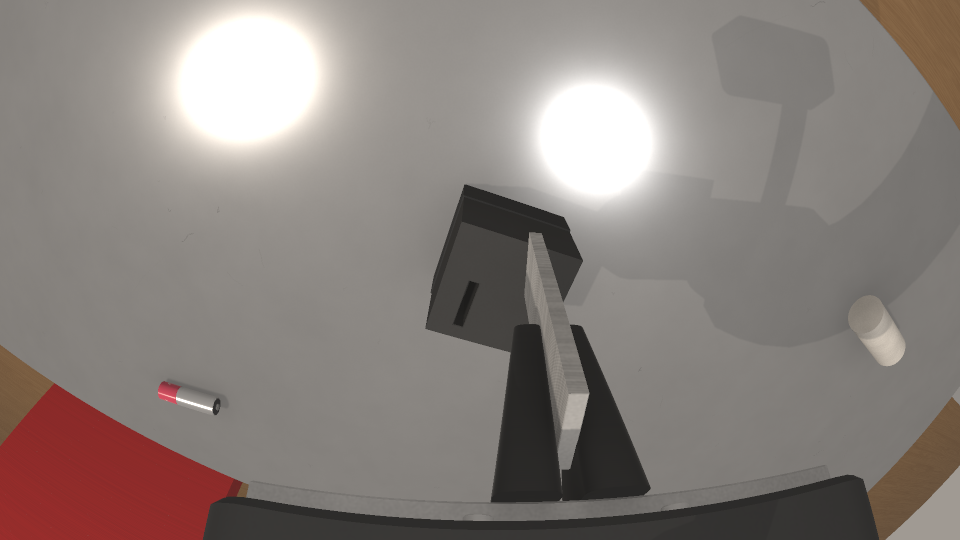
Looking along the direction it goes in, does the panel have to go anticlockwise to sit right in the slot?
No

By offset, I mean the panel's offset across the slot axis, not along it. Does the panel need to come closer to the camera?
No.

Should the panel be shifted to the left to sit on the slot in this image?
Yes

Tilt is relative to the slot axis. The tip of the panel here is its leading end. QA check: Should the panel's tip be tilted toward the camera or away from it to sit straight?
The tip should be tilted 2° away from the camera.
